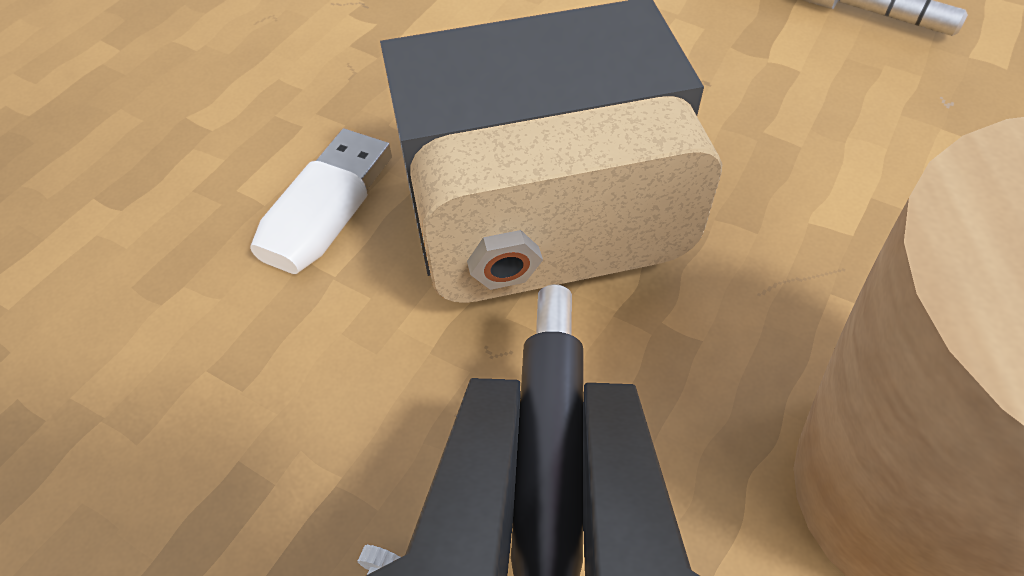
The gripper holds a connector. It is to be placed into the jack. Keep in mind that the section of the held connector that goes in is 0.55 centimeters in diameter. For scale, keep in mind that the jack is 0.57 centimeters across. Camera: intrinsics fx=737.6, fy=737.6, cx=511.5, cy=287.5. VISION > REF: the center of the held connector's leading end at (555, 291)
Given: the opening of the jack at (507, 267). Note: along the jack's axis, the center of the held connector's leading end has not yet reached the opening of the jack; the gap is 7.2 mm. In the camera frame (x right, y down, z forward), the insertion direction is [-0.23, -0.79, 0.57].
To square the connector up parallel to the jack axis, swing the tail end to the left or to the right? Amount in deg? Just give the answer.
right, 16°
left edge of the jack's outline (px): (490, 272)
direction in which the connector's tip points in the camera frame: [0.06, -0.79, 0.61]
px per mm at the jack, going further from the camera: 3.5
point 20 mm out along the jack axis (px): (536, 369)
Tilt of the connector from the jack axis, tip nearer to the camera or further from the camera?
further
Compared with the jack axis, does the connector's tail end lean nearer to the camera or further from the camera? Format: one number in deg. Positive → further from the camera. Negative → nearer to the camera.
-6
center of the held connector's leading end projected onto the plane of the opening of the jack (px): (543, 257)
